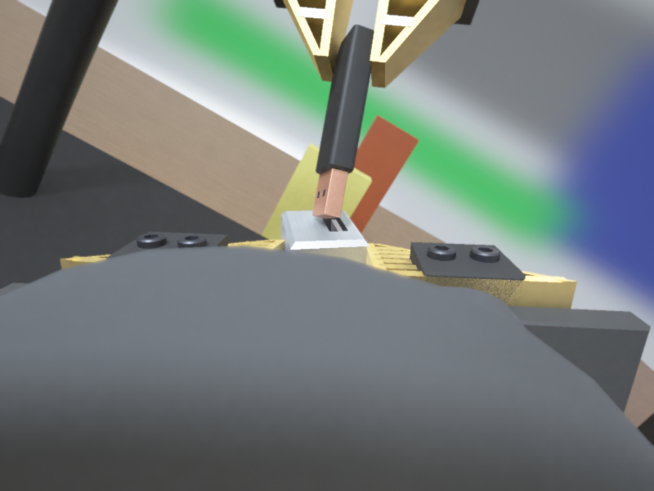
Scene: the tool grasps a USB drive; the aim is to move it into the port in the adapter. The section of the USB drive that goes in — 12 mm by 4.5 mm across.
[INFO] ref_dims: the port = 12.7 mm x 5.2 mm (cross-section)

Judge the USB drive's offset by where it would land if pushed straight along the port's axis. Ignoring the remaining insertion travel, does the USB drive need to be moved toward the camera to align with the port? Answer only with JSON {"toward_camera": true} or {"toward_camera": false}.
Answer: {"toward_camera": false}
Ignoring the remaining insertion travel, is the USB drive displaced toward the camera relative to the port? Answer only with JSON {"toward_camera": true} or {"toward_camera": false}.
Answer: {"toward_camera": true}
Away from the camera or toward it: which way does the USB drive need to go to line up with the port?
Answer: away
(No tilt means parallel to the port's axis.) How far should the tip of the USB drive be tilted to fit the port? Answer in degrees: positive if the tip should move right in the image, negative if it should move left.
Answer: +8°
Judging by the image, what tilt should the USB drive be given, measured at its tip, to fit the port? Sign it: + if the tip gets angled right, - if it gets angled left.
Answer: 8°
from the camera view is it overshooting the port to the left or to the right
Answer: to the left
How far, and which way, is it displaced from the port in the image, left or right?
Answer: 2 mm left
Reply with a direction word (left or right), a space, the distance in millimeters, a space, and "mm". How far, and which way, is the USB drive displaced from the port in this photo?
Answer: left 2 mm
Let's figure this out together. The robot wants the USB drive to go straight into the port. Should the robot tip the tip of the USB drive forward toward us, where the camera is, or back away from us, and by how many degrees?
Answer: Back away from us, 24 degrees.
